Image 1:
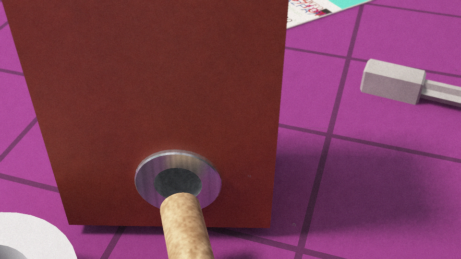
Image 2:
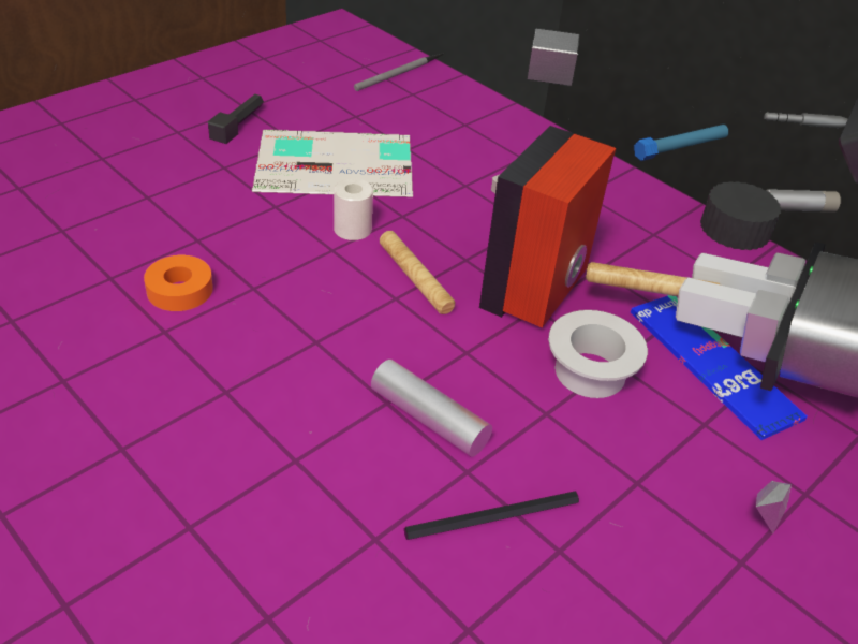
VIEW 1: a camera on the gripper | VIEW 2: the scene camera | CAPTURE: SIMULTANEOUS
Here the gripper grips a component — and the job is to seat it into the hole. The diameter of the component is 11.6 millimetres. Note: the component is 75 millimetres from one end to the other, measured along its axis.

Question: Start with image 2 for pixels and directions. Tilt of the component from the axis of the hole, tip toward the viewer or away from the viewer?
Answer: toward

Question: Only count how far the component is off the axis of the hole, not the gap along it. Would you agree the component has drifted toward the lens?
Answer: No

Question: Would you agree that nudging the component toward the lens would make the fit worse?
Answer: No
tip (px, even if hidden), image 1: (179, 204)
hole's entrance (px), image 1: (178, 184)
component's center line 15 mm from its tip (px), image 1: (187, 242)
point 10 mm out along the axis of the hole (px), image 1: (174, 210)
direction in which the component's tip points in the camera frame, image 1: [-0.23, -0.57, 0.79]
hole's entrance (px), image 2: (577, 266)
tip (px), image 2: (587, 271)
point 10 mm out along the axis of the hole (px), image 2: (592, 272)
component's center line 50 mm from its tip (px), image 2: (674, 285)
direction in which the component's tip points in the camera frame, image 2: [-0.96, -0.18, 0.22]
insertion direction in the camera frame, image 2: [-0.86, -0.38, 0.34]
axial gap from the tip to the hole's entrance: 6.4 mm
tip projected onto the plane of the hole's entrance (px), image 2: (577, 267)
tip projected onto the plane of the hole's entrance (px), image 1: (181, 188)

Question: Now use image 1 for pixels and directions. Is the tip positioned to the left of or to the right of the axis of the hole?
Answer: right

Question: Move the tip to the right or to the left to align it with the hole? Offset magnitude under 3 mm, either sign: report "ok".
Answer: ok

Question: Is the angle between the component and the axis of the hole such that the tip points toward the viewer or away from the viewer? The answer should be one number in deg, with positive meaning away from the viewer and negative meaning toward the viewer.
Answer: 7

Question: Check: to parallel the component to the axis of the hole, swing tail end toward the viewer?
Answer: no
